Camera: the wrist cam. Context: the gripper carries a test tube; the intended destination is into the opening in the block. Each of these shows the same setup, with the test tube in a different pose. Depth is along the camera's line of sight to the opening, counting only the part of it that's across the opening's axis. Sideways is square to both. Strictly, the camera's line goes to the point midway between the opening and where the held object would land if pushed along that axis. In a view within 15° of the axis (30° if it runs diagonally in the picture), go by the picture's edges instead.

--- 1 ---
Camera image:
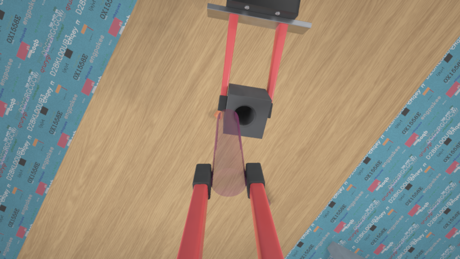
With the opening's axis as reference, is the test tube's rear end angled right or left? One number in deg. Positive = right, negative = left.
0
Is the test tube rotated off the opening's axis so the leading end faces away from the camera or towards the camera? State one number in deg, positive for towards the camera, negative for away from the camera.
0
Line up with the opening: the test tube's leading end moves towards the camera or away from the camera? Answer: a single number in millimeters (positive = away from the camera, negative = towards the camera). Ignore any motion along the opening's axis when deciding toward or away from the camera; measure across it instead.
7.9

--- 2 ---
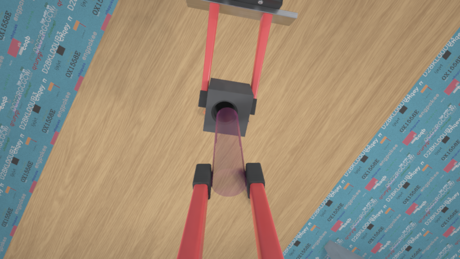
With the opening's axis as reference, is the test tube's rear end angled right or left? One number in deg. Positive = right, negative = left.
0
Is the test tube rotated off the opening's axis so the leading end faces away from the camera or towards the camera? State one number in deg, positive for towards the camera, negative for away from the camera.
0
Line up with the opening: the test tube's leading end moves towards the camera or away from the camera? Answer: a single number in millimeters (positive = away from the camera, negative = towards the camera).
-1.6

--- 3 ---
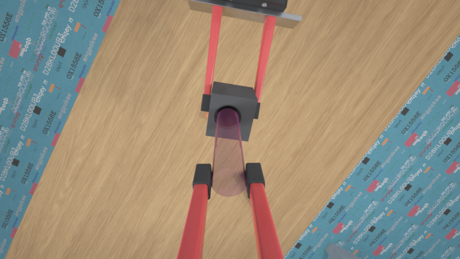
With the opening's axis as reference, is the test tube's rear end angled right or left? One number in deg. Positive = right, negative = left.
0
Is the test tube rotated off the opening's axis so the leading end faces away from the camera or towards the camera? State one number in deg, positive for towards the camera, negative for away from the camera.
0
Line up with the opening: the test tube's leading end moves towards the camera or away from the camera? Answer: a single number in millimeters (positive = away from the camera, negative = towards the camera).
0.0

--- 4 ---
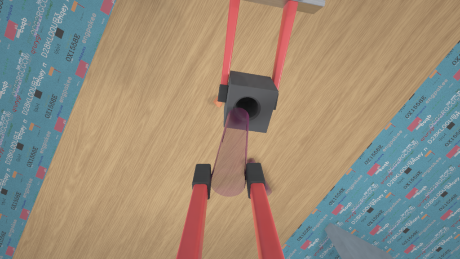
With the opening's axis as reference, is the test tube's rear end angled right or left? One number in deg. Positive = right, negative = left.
-6
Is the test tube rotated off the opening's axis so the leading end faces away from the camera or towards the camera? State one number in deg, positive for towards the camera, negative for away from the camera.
-5
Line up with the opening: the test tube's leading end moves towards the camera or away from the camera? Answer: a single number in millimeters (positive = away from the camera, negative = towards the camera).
-6.5

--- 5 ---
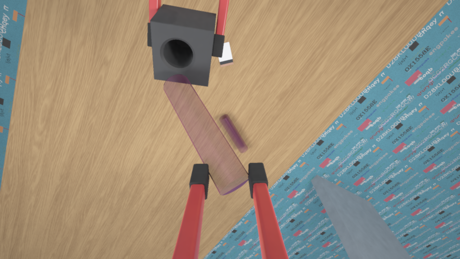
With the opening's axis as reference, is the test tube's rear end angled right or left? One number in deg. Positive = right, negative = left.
32
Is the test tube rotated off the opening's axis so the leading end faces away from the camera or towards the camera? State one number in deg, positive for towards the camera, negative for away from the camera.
0
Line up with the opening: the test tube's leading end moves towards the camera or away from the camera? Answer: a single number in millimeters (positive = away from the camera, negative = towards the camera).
-21.5

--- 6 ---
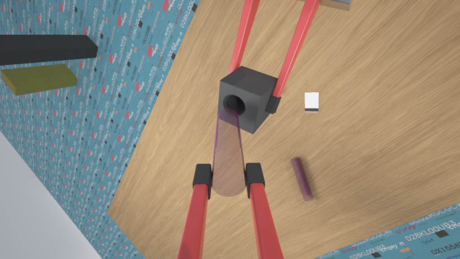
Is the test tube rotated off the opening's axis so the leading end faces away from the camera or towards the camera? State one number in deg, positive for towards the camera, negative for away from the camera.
-30
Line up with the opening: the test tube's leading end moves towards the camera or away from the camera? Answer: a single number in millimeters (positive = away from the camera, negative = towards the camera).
-4.9

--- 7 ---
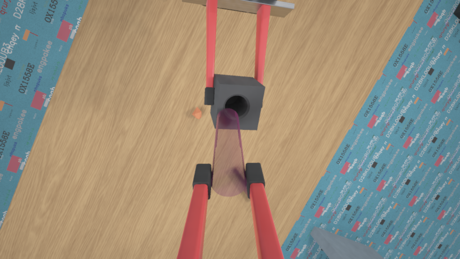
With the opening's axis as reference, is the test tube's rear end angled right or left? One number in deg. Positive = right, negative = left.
-9
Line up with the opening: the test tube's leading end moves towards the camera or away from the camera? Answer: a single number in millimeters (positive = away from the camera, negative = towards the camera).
-4.5
